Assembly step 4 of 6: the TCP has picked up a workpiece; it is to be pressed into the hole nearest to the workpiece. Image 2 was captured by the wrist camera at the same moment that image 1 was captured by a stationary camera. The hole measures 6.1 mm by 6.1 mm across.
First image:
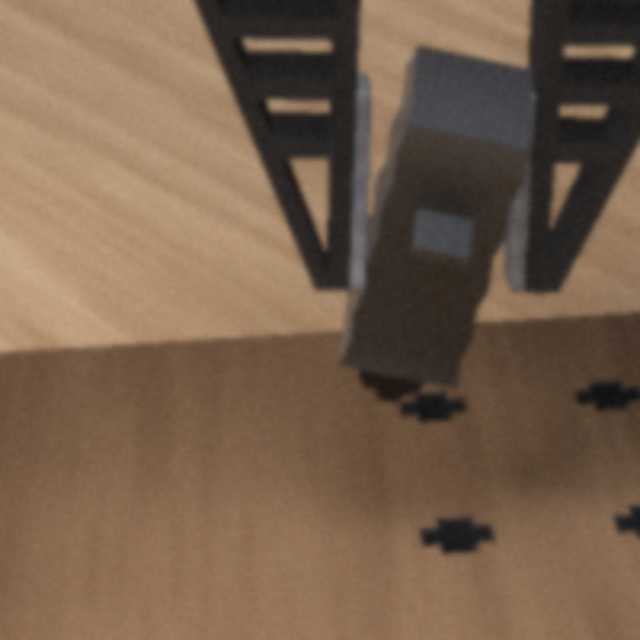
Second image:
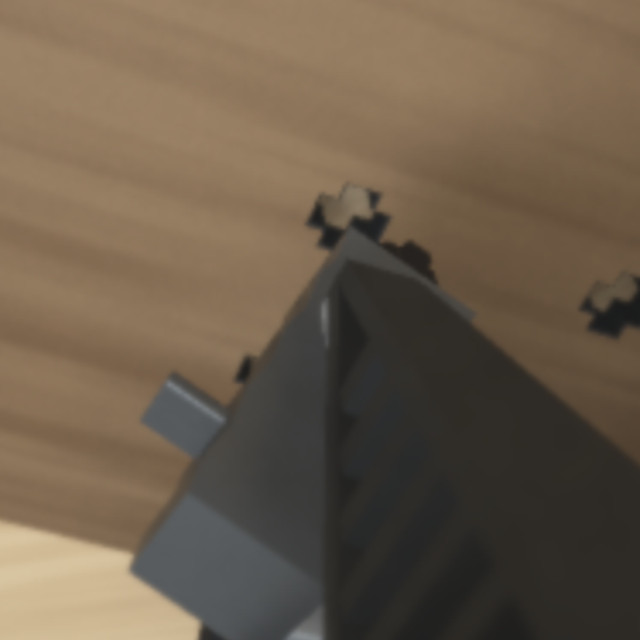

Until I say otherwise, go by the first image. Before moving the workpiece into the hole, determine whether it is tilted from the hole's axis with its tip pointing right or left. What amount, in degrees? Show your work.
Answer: Tip at (387, 385)
30 mm back along its center line: (464, 122)
If it were straight, that would be at (373, 46)
The difference has a component of 88.4 px right
At about 12.73 px/mm, that's 88.4 / 12.73 = 6.9 mm
Its back end leans asin(6.9 / 30) = 13° that way, so its tip points left
Final answer: left, 13°
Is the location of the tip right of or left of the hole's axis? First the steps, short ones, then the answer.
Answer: Tip at (387, 385), hole at (457, 535)
Gap along the axis ≈ 14.6 mm
Pushed straight in, it lands at (393, 535)
Its miss has a component of 63.6 px left
Scale that way ≈ 11.33 px/mm
Offset = 63.6 / 11.33 = 5.6 mm
Final answer: left
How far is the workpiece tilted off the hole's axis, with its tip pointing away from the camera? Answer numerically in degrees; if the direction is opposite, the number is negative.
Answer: 22
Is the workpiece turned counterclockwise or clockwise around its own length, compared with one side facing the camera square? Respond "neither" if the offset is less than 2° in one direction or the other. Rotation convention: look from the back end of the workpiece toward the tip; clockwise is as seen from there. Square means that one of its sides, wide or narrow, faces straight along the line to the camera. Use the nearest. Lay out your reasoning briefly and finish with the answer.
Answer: Across its tip, its midline runs from (365, 381) to (409, 389)
Square to the camera, that would run from (365, 379) to (408, 392)
So it's rolled about 7° counterclockwise
Final answer: counterclockwise
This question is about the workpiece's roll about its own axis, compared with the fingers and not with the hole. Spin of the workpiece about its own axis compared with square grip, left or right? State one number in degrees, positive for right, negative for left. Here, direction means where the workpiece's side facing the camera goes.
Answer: -7
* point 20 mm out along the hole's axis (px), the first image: (451, 327)
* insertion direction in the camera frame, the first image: [0.03, 0.89, 0.45]
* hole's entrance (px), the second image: (348, 220)
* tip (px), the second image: (406, 263)
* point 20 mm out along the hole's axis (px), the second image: (374, 363)
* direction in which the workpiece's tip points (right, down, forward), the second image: [0.41, -0.60, 0.69]
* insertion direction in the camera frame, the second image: [-0.01, -0.59, 0.81]
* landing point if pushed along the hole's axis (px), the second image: (383, 167)
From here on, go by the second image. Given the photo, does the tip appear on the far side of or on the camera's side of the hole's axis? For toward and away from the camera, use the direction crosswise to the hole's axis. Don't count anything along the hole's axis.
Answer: camera's side
